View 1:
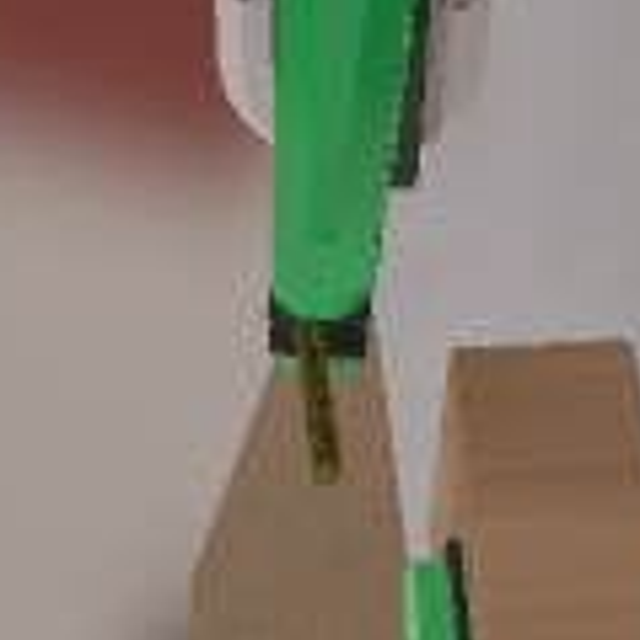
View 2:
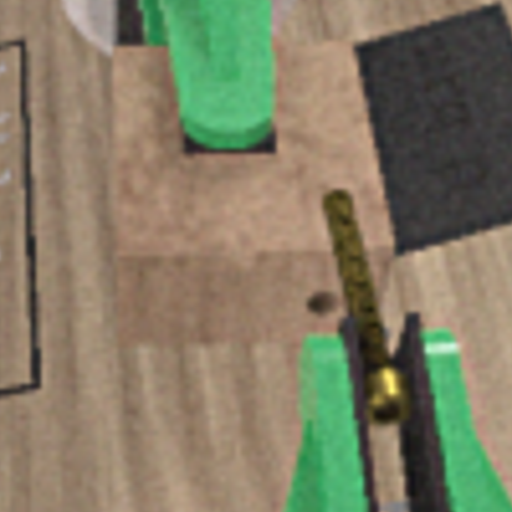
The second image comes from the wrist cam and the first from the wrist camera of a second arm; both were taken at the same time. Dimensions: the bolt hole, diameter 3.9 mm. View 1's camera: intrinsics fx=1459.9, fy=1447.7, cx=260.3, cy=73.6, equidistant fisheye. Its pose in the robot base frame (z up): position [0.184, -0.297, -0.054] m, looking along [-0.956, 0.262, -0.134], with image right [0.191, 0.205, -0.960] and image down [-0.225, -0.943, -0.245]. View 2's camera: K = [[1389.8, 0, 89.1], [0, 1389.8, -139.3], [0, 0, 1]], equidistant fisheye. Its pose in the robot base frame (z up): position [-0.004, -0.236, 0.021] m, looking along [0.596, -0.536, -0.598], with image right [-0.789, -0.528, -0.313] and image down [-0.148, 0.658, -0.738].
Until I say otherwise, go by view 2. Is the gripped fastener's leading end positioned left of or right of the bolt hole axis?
Right
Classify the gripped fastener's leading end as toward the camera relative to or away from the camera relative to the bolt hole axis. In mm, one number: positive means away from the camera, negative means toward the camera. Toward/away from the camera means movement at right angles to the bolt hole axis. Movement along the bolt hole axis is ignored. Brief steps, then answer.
View 2: tip at (336, 198), bolt hole at (324, 303)
View 1: tip at (328, 477), bolt hole at (508, 474)
Let g be the gap along the axis, d the offset away from view 2's camera, and s the offset to the right in view 2
s ≈ 2.9 mm
In view 2 it looks -9.9 mm out along the axis: 0.8 g + 0.6 d - 0.01 s = -9.9
In view 1 it looks -16.6 mm across the axis (right is positive): 0.93 d - 0.38 s = -16.6
Solving: g = 0.2 mm, d = -16.7 mm
So: -16.7
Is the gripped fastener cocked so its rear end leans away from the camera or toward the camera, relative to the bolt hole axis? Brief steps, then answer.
If it were straight, the gripped fastener would be seen about 49° from end-on
It's seen about 46° from end-on
Its rear end leans 49 - 46 = 3° toward the camera, so its tip points away from the camera
So: Toward
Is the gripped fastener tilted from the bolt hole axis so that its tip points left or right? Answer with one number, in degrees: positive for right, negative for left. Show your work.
Tip at (336, 198)
20 mm back along its center line: (374, 357)
If it were straight, that would be at (364, 367)
The difference has a component of 11.6 px right
At about 11.58 px/mm, that's 11.6 / 11.58 = 1.0 mm
Its rear end leans asin(1.0 / 20) = 3° that way, so its tip points left
So: -3
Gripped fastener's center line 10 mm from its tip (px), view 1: (317, 395)
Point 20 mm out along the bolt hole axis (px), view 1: (483, 313)
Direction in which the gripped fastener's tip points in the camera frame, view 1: [0.08, 0.62, -0.78]
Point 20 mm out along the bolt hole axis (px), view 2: (346, 464)
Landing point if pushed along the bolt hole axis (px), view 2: (335, 196)
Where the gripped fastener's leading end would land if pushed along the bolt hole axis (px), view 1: (328, 479)
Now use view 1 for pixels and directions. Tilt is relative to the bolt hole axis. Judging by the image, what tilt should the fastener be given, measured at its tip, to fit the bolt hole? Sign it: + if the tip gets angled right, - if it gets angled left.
-4°
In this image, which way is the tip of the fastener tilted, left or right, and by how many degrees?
Right, 4 degrees
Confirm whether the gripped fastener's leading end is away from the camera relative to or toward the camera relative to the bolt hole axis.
Toward
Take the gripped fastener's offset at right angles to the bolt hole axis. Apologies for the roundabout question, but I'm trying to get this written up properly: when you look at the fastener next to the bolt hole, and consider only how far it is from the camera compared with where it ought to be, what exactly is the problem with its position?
It's too close to the camera
